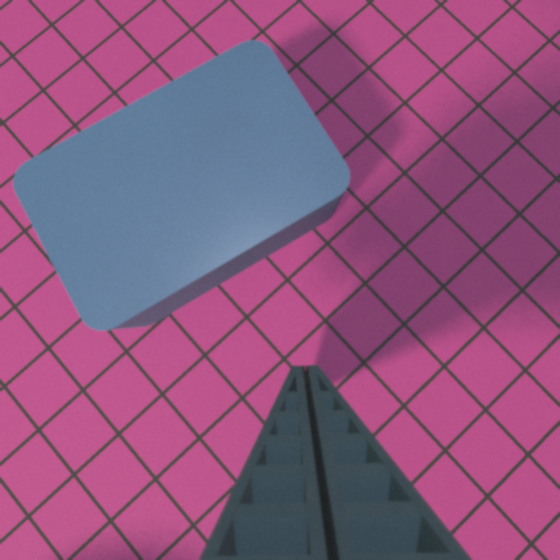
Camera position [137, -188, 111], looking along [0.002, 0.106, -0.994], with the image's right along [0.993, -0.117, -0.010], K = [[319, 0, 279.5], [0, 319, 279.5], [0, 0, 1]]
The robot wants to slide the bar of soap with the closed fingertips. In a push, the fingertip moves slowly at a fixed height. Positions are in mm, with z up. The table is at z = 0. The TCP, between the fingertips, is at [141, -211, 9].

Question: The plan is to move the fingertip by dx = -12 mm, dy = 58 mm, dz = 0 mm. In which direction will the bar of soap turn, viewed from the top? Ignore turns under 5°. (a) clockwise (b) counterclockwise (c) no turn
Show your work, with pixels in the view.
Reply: The push goes from [304, 387] to [245, 212].
In the view, it goes mostly up.
The center of mass is at [193, 194]. Projected to the push's height, it's at [196, 198].
The push's line passes right of the center of mass.
Pushing up, right of the center of mass, turns it counterclockwise.
Answer: b
